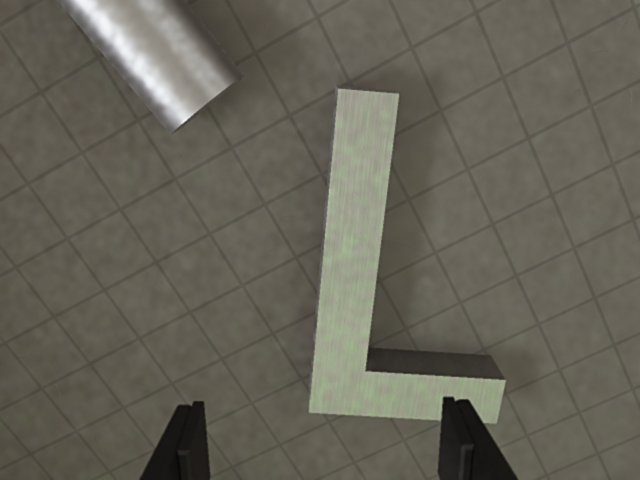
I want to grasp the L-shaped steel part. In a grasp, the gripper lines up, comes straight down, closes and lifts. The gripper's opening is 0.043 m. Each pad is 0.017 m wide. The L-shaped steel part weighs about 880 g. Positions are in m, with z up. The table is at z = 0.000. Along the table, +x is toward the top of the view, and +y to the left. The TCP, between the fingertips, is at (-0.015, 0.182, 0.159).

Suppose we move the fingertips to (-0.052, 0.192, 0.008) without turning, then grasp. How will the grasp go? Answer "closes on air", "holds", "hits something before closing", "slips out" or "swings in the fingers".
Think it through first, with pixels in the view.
Open fingertips: (246, 291) and (340, 290)
Their height above the table: 0.008 m
Way in: a finger hits the L-shaped steel part at (345, 319).
Answer: hits something before closing
